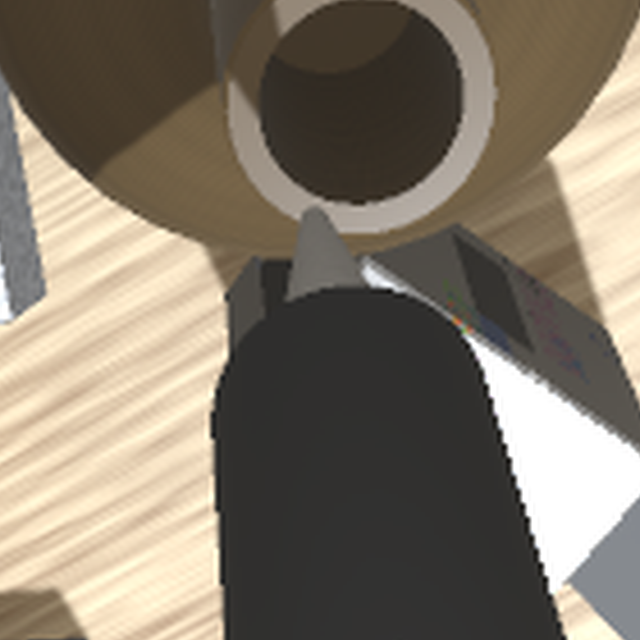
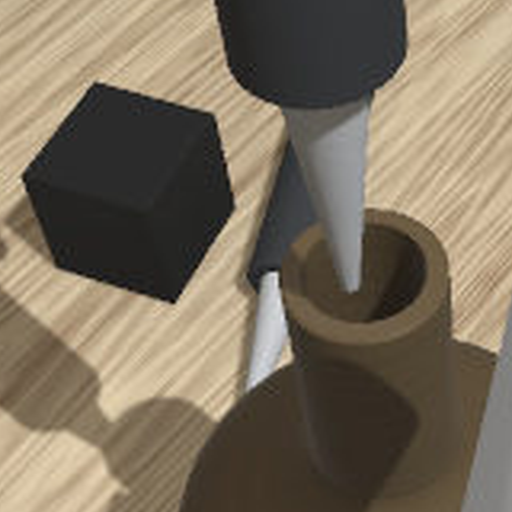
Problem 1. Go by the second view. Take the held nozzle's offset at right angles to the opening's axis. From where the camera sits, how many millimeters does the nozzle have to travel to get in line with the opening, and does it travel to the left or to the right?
1.6 mm, to the right
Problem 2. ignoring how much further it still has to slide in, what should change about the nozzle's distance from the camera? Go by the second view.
make it farther
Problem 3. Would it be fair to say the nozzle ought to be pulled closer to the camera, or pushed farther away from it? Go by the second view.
pushed
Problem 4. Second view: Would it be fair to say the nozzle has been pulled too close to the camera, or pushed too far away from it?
pulled
